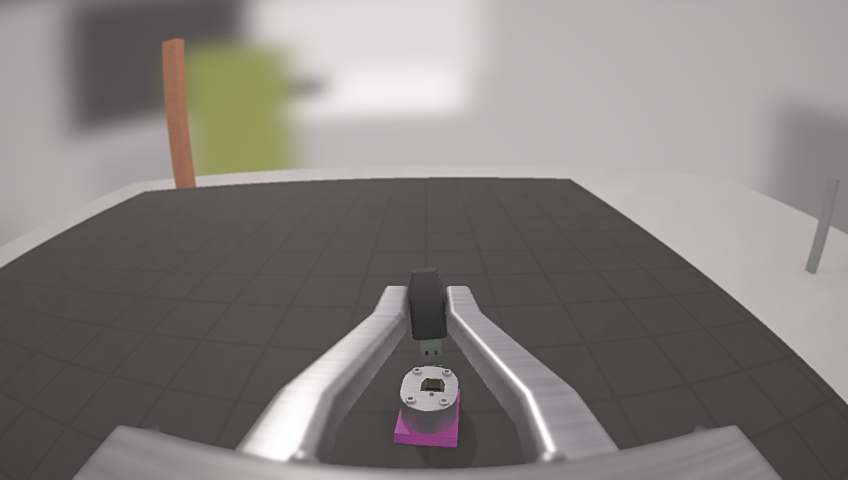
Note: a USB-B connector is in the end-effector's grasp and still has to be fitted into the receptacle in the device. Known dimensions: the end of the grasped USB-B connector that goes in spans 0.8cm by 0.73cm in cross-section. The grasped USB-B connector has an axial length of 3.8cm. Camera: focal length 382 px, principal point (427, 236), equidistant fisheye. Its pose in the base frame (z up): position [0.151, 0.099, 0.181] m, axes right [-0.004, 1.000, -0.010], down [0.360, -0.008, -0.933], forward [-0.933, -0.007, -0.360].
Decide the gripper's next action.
Tilt the USB-B connector's rear end 5° right and 10° towards the camera, pivoting on its tip. Roll it 6° clockwise, as seen from its rear end. Move the USB-B connector 8.6 mm away from the camera. Then guide it straight in.
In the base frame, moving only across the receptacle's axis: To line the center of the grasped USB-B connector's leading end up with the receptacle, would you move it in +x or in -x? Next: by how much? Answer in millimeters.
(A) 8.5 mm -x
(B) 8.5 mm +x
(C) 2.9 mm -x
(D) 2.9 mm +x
A
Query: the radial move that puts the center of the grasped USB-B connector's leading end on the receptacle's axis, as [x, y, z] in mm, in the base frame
[-8.5, 0.4, -0.8]
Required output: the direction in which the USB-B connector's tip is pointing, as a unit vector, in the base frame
[0.28, 0.08, -0.96]
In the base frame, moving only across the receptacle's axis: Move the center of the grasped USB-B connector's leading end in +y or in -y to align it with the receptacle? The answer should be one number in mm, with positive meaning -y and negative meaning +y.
-0.4
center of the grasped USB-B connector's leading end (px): (432, 362)
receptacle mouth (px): (433, 384)
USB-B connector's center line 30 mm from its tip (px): (426, 289)
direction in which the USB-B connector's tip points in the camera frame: [0.08, 0.99, 0.09]
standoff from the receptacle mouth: 18.1 mm
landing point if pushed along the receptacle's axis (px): (432, 397)
